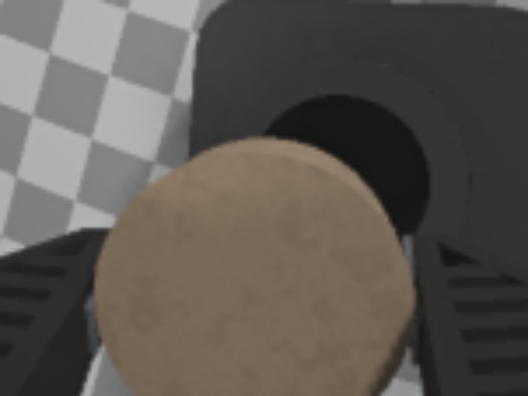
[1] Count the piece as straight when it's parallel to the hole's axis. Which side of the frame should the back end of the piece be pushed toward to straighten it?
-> Left
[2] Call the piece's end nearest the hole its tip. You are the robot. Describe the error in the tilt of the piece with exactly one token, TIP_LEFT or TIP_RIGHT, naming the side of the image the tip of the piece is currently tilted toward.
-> TIP_LEFT
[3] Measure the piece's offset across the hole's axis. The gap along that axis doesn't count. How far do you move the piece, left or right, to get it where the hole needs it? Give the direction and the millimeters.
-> 3 mm right
